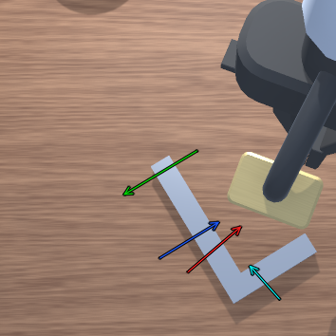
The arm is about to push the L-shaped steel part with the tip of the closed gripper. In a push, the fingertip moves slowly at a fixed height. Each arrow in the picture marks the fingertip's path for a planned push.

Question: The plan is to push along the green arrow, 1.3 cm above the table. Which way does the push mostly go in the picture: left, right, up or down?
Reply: left

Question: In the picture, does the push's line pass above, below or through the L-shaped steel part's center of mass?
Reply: Above it

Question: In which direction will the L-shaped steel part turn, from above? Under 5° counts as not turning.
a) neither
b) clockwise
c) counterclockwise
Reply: c
